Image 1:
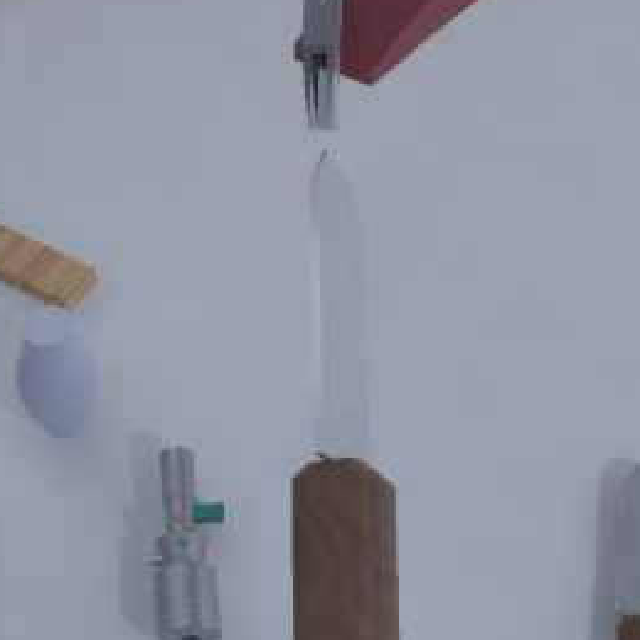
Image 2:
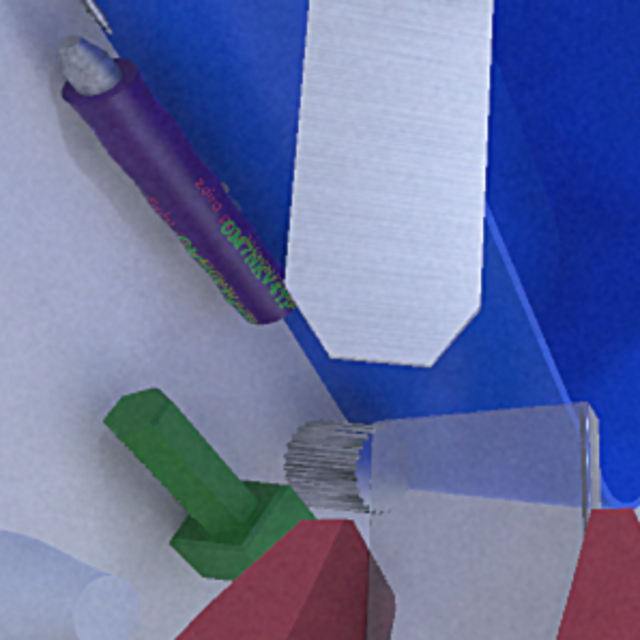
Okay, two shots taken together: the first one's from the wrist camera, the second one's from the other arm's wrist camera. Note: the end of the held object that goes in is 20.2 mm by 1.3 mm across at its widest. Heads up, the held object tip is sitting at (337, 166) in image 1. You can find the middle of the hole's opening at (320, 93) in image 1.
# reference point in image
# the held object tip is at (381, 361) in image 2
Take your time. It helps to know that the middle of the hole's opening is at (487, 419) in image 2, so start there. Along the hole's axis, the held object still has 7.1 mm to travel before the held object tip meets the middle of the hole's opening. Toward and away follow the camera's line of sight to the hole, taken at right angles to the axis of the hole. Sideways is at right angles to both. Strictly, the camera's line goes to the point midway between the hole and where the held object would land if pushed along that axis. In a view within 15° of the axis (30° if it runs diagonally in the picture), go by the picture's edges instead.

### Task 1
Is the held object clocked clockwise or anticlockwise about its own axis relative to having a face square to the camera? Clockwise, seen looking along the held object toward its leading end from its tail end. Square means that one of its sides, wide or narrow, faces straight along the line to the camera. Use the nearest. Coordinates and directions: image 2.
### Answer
clockwise
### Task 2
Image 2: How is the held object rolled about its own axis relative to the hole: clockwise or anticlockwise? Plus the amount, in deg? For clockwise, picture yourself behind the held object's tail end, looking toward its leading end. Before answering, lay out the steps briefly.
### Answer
Across its leading end, its midline runs from (330, 356) to (430, 366)
Matched to the hole, that would run from (334, 363) to (427, 359)
So it's rolled about 20° anticlockwise
Answer: 20° anticlockwise
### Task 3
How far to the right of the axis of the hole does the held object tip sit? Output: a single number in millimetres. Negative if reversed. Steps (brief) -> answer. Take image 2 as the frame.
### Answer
Leading end at (381, 361), hole at (487, 419)
Gap along the axis ≈ 7.1 mm
Pushed straight in, it lands at (379, 418)
Its miss has a component of 108.2 px to the left
Scale that way ≈ 9.7 px/mm
Offset = 108.2 / 9.7 = 11.2 mm
Answer: -11.2
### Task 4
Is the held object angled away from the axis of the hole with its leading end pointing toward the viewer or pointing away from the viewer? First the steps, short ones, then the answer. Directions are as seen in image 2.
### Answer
Leading end at (381, 361)
30 mm back along its center line: (396, 129)
If it were straight, that would be at (387, 138)
The difference has a component of 10.5 px toward the viewer
At about 5.34 px/mm, that's 10.5 / 5.34 = 2.0 mm
Its tail end leans asin(2.0 / 30) = 4° that way, so its leading end points away from the viewer
Answer: away
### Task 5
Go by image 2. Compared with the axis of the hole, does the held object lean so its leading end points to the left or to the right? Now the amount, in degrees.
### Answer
2° left
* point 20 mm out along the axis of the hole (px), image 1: (316, 202)
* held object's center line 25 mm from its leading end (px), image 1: (340, 302)
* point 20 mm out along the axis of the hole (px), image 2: (487, 265)
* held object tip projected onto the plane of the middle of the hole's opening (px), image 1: (338, 130)
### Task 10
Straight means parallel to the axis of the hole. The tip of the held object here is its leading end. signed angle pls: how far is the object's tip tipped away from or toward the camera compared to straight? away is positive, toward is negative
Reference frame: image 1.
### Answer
+3°
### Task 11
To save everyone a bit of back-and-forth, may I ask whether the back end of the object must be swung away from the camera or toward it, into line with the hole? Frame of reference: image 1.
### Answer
Away
